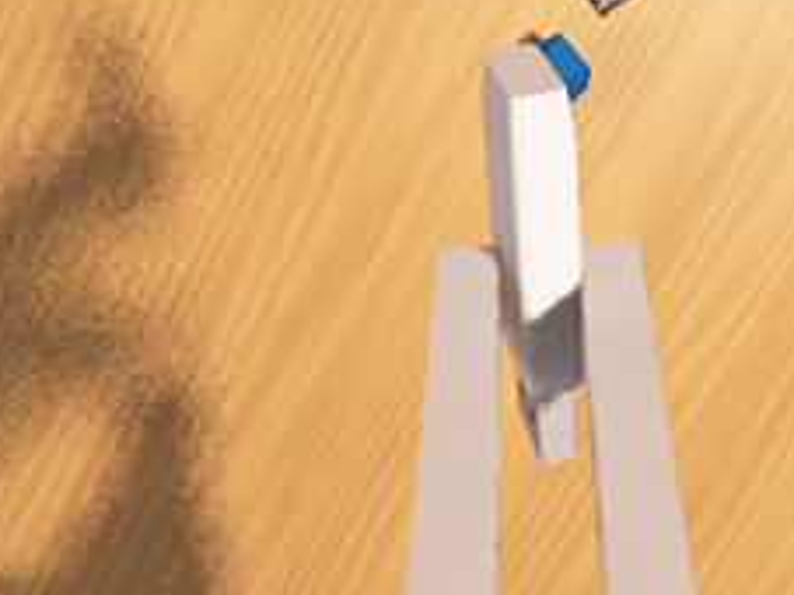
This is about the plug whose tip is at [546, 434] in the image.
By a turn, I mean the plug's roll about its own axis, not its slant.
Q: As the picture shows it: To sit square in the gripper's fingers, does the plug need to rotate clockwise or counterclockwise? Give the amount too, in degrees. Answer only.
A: clockwise, 14°
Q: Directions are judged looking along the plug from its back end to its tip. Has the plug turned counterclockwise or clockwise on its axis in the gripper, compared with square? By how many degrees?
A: counterclockwise, 14°
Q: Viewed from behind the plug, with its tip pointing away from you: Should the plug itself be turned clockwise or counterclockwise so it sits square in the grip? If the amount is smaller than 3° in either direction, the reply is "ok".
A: clockwise
